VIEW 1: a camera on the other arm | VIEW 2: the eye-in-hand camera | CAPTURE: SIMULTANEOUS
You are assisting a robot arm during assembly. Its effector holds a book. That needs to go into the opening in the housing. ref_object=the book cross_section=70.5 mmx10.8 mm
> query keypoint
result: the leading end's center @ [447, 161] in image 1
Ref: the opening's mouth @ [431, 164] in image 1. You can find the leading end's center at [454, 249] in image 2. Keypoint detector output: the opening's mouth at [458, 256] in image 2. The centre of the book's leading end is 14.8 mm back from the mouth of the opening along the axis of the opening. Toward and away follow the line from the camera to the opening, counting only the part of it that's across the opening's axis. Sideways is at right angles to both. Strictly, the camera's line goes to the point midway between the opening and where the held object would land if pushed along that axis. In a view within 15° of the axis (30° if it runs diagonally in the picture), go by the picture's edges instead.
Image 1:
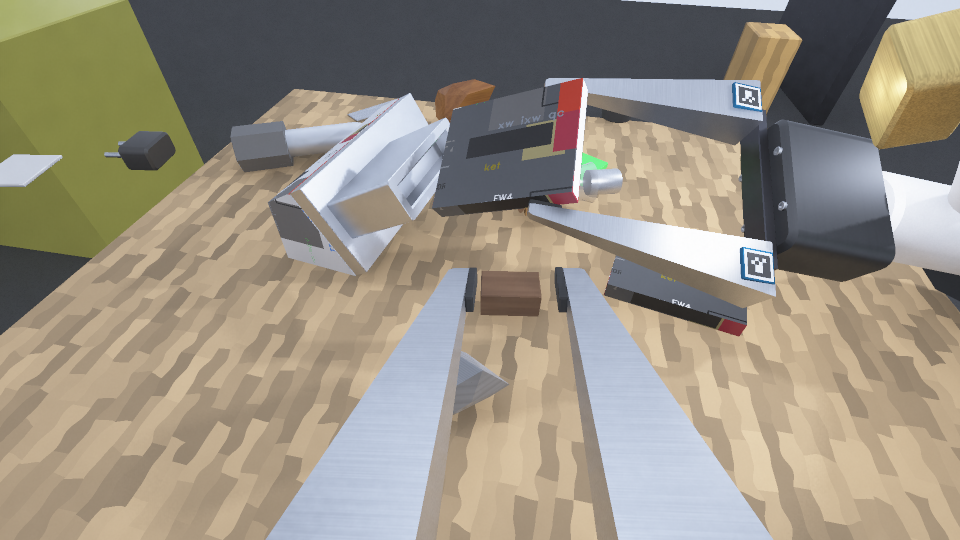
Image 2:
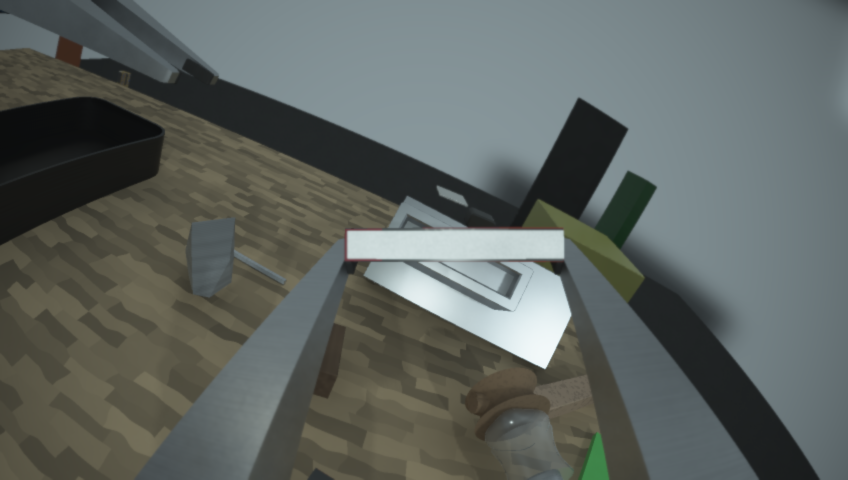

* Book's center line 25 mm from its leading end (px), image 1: [483, 155]
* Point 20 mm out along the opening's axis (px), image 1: [456, 155]
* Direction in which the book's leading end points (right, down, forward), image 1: [-0.88, 0.03, 0.48]
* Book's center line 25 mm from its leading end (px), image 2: [454, 248]
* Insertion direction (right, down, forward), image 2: [-0.01, 0.16, 0.99]
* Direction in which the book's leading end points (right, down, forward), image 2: [0.08, 0.05, 1.00]
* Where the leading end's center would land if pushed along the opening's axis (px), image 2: [451, 253]
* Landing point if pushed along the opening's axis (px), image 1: [428, 168]
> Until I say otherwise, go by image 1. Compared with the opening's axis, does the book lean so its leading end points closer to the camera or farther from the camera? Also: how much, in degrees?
1° closer
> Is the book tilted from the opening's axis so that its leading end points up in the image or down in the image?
Up
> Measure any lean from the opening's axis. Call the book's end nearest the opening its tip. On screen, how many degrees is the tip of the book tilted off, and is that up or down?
9°, up
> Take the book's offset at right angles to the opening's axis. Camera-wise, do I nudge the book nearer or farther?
farther
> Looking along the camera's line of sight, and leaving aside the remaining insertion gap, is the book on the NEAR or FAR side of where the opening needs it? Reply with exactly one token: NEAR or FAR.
NEAR
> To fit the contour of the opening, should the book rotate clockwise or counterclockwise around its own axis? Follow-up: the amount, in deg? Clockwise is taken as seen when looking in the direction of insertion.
28° clockwise
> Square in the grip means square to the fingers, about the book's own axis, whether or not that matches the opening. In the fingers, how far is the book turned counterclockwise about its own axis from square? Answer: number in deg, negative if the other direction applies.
0
